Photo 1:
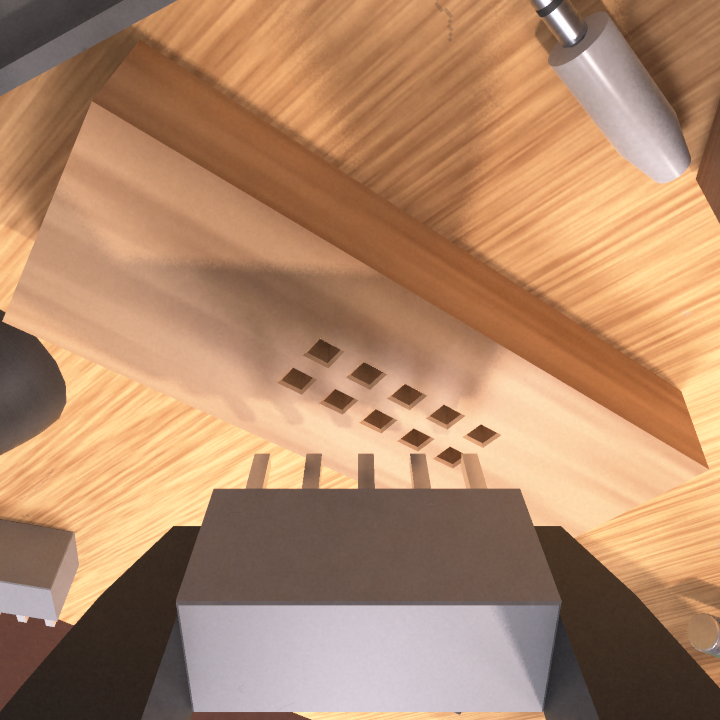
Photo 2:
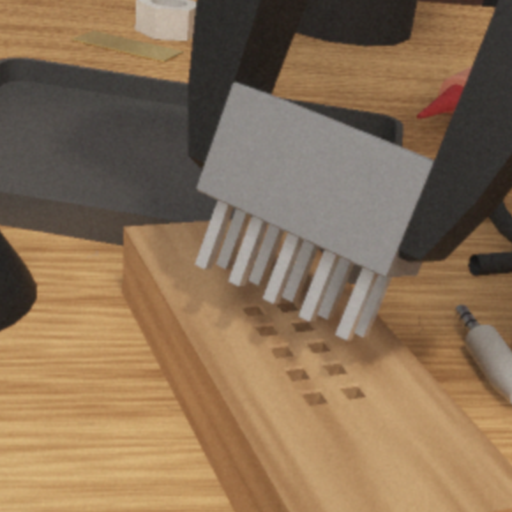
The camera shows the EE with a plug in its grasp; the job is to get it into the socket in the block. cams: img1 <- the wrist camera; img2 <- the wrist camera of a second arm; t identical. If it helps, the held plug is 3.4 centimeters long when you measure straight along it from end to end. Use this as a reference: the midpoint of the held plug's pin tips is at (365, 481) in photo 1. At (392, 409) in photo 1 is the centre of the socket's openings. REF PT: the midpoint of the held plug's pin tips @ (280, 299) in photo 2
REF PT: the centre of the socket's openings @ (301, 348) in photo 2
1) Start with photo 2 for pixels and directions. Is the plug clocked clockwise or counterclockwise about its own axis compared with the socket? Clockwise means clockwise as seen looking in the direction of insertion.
Counterclockwise
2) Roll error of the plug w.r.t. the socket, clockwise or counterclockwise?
Counterclockwise
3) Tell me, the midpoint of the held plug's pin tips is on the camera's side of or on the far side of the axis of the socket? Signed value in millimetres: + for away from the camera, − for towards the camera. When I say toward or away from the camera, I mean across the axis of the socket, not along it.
-2
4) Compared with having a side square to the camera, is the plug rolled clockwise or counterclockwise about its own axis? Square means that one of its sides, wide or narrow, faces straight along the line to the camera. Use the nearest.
Clockwise
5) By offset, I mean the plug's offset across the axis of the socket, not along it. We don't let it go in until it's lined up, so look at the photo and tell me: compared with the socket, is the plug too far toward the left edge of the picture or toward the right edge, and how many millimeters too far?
Toward the left edge, 5 mm
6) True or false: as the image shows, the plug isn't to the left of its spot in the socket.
False
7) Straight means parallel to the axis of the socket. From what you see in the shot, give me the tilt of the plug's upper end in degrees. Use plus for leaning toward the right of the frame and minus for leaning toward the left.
13°
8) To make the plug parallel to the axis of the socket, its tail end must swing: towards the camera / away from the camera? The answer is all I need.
Towards
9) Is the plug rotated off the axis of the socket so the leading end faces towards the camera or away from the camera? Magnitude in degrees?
Towards, 17°
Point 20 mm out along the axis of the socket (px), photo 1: (387, 515)
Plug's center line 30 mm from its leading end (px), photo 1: (367, 629)
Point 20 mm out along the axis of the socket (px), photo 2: (314, 259)
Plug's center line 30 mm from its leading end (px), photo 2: (338, 149)
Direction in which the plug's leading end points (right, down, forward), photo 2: [-0.35, 0.90, 0.26]
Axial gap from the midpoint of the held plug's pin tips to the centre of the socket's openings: 11 mm
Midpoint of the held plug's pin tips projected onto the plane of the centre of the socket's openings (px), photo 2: (274, 349)
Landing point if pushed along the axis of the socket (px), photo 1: (369, 424)
